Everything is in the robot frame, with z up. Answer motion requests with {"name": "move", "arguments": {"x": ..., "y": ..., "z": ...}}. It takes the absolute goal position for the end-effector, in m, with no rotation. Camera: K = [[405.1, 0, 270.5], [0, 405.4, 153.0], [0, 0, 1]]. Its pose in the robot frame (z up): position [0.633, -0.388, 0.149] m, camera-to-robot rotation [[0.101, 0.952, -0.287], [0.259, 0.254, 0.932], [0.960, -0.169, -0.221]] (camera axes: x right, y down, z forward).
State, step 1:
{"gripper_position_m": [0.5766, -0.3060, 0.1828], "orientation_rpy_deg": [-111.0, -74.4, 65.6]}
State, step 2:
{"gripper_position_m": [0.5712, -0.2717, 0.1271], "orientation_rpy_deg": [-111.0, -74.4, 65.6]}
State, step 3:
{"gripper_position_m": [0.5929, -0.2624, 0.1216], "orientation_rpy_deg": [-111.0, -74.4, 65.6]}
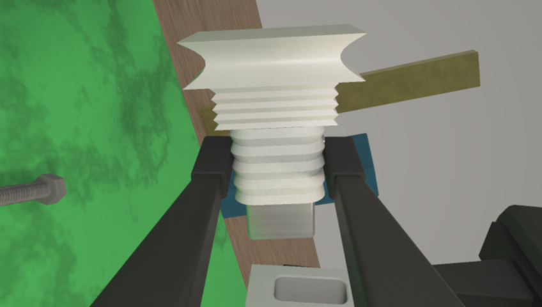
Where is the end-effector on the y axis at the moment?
-0.2624 m

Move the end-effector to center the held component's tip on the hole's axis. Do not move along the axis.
{"name": "move", "arguments": {"x": 0.5978, "y": -0.2635, "z": 0.1323}}

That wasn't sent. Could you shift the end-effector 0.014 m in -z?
{"name": "move", "arguments": {"x": 0.5929, "y": -0.2624, "z": 0.1076}}
